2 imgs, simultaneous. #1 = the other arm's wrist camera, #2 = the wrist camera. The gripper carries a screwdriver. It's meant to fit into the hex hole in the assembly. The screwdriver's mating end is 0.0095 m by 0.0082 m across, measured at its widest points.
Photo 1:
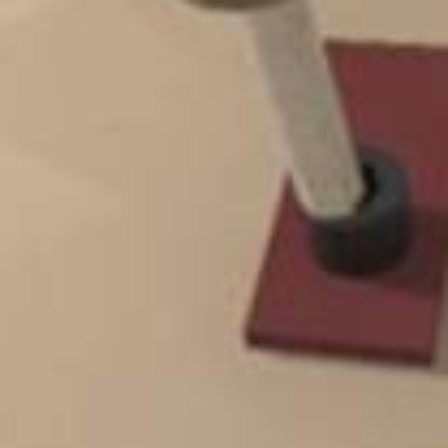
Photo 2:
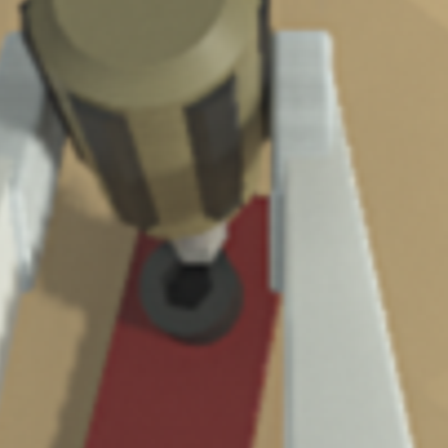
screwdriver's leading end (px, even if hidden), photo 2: (198, 236)
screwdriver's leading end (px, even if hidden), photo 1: (332, 197)
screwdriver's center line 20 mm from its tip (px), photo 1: (302, 103)
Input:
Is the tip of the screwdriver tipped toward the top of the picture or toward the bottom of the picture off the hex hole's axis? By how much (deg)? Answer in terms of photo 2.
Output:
0.0°
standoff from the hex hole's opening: 0.005 m
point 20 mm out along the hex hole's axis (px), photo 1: (340, 90)
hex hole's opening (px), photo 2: (186, 283)
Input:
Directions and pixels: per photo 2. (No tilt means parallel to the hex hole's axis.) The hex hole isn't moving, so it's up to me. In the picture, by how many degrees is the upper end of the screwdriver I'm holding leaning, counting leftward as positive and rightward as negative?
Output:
-6.4°
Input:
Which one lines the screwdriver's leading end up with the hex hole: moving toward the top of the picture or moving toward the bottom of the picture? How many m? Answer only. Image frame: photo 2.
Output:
0.007 m down
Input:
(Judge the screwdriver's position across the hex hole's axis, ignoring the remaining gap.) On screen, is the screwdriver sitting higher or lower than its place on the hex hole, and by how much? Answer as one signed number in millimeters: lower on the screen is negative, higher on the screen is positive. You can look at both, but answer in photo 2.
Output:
+7 mm
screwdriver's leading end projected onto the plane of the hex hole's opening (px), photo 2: (202, 243)
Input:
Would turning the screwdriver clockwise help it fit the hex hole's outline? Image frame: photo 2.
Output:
Yes.
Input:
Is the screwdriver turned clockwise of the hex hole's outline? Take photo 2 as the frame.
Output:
No.
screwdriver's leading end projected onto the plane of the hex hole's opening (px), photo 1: (335, 219)
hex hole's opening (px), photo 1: (352, 184)
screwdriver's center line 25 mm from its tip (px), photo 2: (189, 197)
